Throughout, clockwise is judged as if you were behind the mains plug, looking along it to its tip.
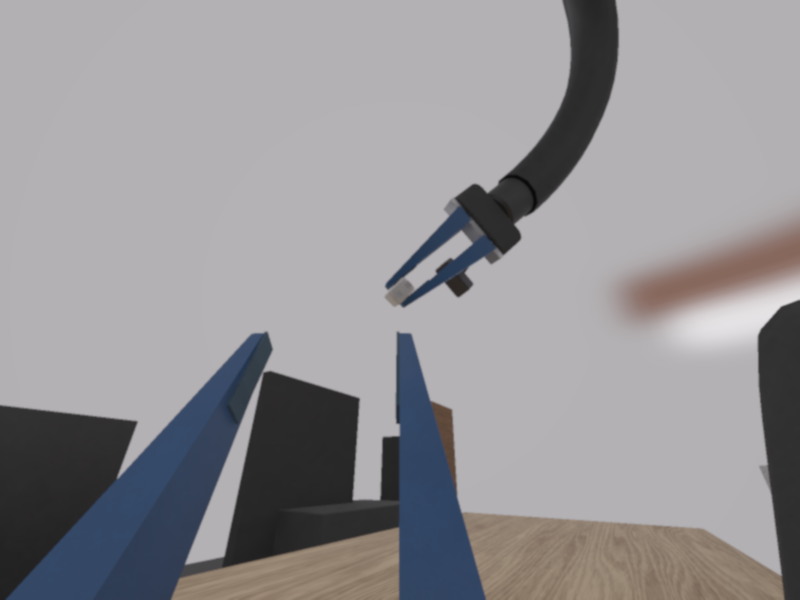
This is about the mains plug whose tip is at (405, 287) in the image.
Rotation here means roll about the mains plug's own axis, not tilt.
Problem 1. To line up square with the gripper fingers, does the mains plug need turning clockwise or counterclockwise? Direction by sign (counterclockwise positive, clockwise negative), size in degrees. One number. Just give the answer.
+5
